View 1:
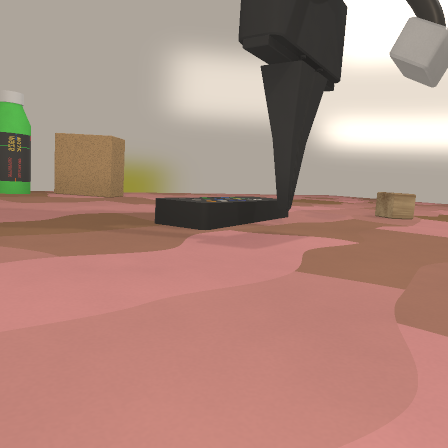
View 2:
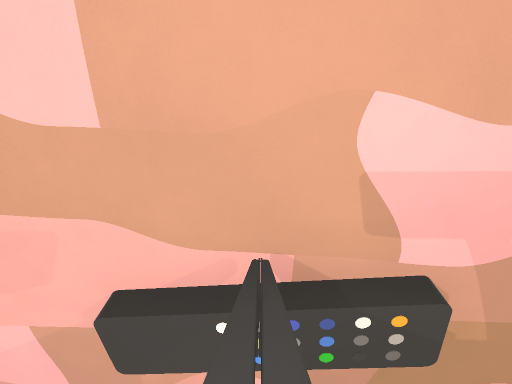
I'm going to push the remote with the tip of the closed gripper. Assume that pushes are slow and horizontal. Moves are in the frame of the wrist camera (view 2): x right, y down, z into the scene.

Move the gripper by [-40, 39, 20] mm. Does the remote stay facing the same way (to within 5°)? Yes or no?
No

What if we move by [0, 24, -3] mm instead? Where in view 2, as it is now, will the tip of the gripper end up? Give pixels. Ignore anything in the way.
[260, 324]
